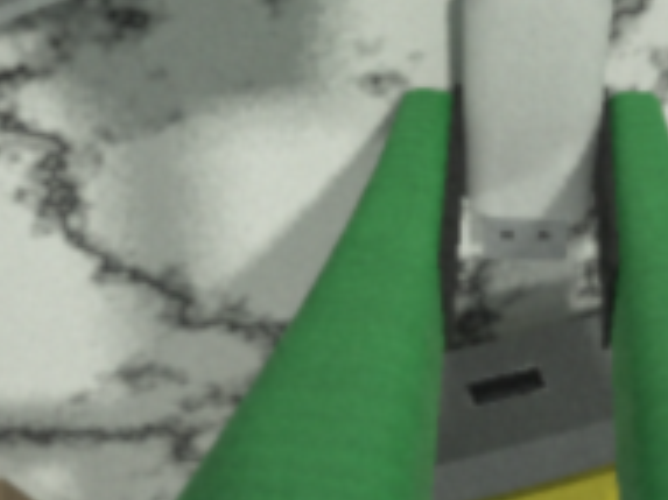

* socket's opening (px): [506, 386]
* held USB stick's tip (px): [524, 249]
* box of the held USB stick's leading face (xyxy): [483, 236, 565, 262]
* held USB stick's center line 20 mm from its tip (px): [530, 151]
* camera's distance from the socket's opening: 16.9 cm
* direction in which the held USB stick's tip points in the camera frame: [-0.01, 0.74, 0.67]
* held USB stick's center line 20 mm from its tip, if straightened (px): [529, 148]
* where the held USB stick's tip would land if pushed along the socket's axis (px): [519, 346]
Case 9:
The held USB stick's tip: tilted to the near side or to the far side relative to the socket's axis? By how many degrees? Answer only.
2° to the far side
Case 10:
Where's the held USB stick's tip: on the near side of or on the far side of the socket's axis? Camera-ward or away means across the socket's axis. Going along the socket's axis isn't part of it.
far side
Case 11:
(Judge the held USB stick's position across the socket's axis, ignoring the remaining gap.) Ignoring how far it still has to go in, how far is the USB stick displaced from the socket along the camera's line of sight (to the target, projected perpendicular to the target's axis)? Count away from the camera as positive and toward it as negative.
+8 mm
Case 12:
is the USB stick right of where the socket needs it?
yes
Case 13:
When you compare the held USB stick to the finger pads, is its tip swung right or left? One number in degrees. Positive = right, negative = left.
-2
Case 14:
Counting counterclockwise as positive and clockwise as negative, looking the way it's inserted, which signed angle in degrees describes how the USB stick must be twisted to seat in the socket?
19°
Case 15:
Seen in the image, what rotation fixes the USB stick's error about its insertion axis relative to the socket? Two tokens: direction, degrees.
anticlockwise 19
